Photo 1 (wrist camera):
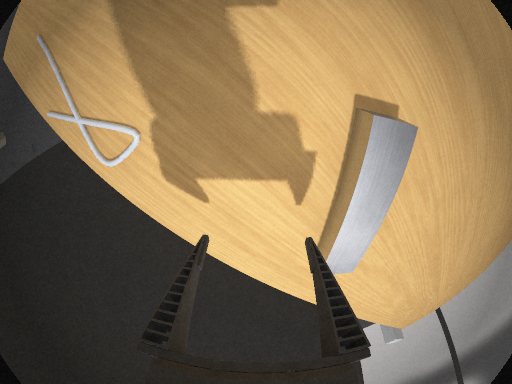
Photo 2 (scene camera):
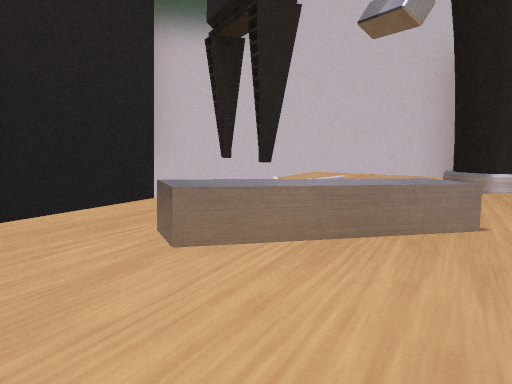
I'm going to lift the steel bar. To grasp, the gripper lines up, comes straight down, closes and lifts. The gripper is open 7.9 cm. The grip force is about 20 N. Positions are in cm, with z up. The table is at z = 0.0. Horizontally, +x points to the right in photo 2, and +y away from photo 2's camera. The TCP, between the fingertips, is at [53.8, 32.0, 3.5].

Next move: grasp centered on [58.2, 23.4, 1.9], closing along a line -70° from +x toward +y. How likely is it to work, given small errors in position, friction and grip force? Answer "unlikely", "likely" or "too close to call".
too close to call
